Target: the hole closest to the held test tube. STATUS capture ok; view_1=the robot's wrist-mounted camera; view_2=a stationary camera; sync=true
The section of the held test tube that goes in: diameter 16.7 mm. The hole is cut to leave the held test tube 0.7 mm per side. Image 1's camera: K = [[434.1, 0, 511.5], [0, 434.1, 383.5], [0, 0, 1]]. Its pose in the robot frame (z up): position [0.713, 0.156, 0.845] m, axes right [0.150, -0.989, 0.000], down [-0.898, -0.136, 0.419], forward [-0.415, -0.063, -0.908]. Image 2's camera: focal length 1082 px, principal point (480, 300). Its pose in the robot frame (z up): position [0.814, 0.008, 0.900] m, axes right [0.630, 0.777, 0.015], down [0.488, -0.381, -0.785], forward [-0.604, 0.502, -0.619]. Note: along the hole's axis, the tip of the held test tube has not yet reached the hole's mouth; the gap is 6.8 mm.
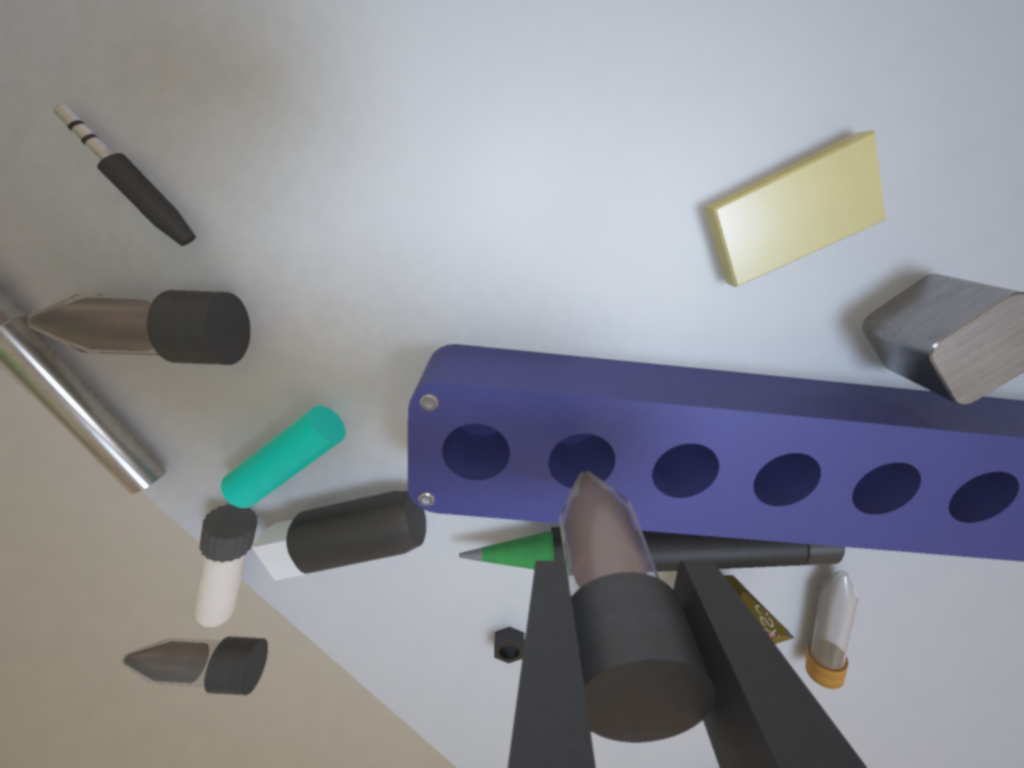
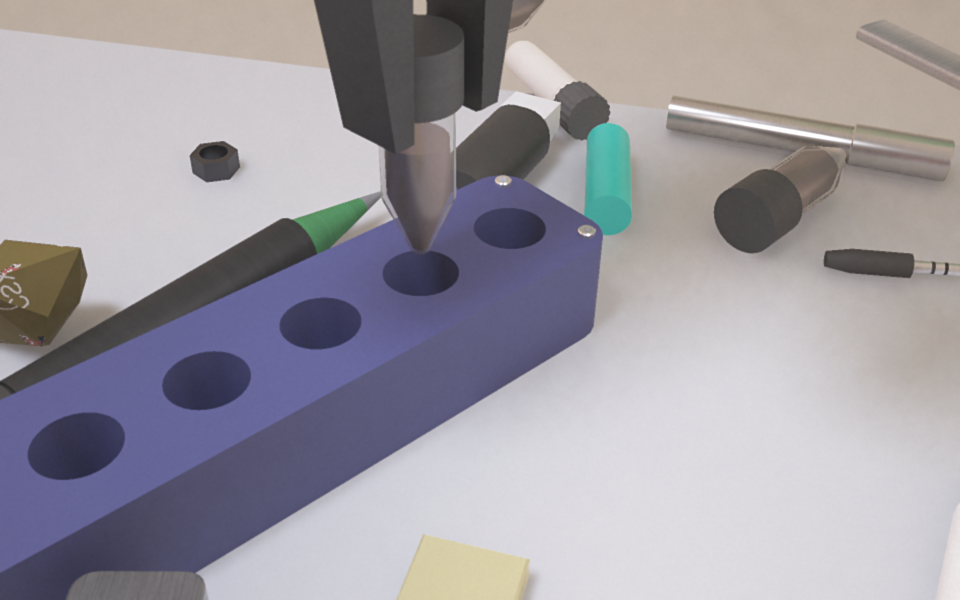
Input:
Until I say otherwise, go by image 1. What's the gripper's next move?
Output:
It's lined up and straight, so slide it straight in.
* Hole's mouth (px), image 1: (581, 462)
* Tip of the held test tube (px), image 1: (585, 477)
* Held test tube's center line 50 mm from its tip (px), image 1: (639, 683)
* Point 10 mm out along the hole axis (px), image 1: (587, 485)
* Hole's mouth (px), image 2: (420, 272)
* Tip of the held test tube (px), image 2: (420, 248)
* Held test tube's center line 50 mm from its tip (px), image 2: (414, 47)
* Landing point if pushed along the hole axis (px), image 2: (420, 272)
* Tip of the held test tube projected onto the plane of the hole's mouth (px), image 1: (581, 462)
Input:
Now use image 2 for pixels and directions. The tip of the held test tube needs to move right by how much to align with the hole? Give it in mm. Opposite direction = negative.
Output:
0.0
